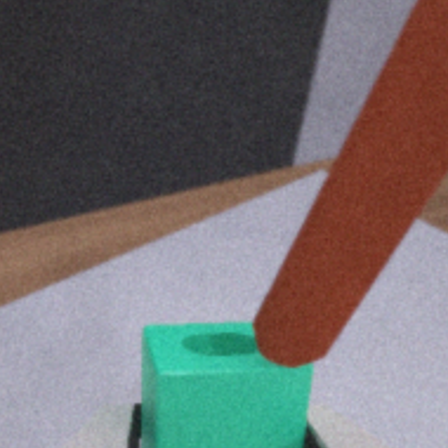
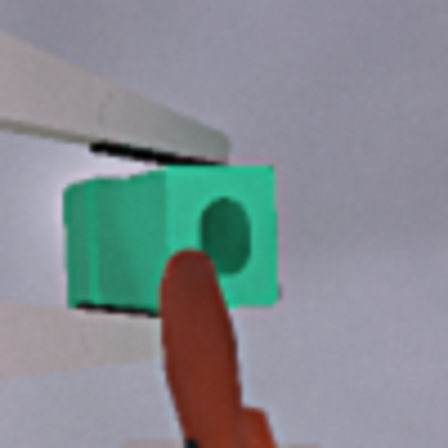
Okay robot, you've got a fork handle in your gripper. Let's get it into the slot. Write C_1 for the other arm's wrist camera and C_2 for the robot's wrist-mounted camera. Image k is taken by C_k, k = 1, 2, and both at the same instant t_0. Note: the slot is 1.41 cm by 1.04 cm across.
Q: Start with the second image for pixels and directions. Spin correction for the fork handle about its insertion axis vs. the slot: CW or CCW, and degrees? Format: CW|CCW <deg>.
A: CCW 14.4
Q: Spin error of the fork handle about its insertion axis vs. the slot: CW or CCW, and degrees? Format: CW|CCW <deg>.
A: CW 14.4
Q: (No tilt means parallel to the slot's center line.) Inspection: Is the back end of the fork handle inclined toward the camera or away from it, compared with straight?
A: The back end is inclined 23.7° toward the camera.
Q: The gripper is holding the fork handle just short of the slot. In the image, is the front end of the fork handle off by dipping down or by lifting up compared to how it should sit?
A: up
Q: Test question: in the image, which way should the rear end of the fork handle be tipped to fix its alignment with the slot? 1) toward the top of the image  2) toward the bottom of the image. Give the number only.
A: 1
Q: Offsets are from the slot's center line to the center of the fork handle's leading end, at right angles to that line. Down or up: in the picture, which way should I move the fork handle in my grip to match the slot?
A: up
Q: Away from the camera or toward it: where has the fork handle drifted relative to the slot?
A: Toward it
